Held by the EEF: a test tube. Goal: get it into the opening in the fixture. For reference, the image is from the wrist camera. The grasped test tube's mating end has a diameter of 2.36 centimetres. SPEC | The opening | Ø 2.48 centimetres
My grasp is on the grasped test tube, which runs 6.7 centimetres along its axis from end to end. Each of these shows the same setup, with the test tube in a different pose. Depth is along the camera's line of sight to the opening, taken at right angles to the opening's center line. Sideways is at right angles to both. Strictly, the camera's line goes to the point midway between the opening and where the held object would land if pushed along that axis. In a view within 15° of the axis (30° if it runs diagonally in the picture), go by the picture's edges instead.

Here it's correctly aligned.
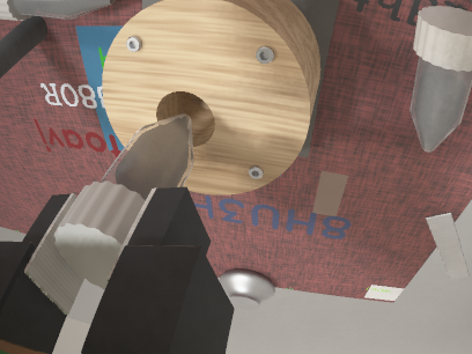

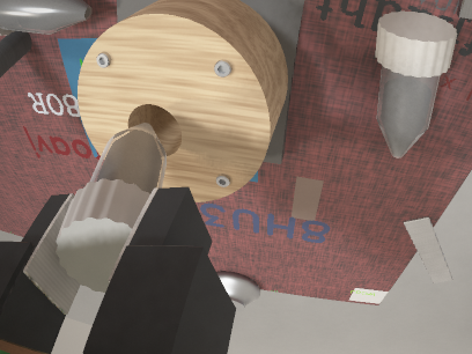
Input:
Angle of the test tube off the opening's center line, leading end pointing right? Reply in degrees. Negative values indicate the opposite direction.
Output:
-9.7
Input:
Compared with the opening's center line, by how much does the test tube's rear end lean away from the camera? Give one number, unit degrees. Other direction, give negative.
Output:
-14.2
